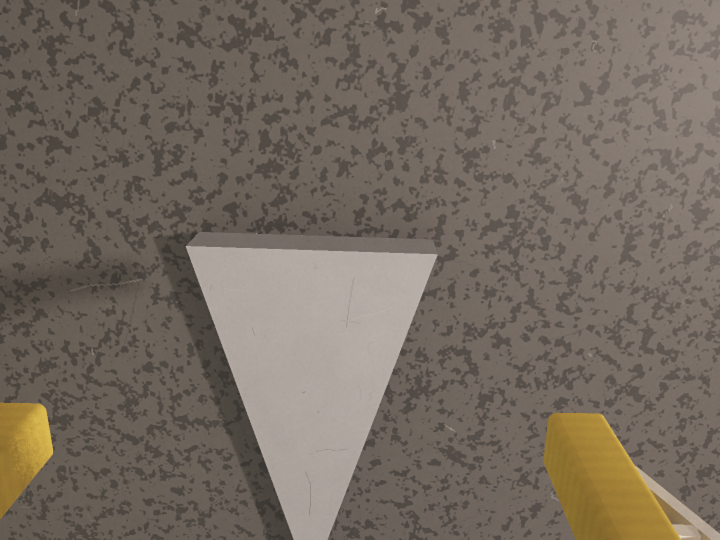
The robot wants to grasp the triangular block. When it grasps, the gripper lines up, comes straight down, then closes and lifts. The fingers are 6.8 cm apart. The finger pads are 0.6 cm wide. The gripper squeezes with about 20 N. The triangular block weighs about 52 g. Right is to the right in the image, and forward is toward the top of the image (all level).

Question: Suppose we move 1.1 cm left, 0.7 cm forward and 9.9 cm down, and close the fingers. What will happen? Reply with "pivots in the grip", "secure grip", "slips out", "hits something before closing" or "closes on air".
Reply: closes on air
